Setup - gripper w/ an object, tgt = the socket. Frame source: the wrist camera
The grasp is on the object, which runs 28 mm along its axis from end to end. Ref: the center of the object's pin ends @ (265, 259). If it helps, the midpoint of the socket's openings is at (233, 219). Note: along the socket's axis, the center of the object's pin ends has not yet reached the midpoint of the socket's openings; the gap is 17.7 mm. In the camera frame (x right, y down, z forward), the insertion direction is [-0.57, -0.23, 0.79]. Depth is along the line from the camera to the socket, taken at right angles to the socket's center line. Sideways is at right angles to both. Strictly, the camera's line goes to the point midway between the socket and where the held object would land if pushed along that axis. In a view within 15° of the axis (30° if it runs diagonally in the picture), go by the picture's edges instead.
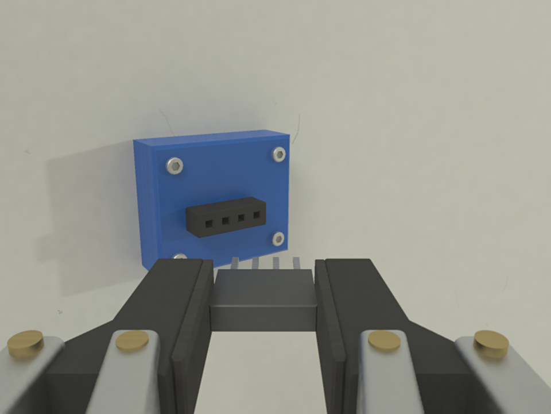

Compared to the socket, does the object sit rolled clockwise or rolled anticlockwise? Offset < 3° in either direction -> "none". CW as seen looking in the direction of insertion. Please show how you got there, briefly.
Across its tip, its midline runs from (232, 259) to (299, 259)
Matched to the socket, that would run from (232, 259) to (299, 260)
So it's rolled about 1° anticlockwise
So: none

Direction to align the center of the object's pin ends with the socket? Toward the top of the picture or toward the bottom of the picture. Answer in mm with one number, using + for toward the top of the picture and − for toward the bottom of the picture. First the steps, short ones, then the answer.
Tip at (265, 259), socket at (233, 219)
Gap along the axis ≈ 17.7 mm
Pushed straight in, it lands at (231, 239)
Its miss has a component of 18.7 px toward the bottom of the picture
Scale that way ≈ 3.58 px/mm
Offset = 18.7 / 3.58 = 5.2 mm
So: 5.2

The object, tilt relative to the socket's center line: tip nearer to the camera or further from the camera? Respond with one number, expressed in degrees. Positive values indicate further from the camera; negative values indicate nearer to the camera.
28

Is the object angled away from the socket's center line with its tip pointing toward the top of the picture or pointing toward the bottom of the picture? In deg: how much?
Up, 21°
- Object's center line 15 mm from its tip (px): (264, 287)
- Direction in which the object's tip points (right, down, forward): [0.00, -0.32, 0.95]
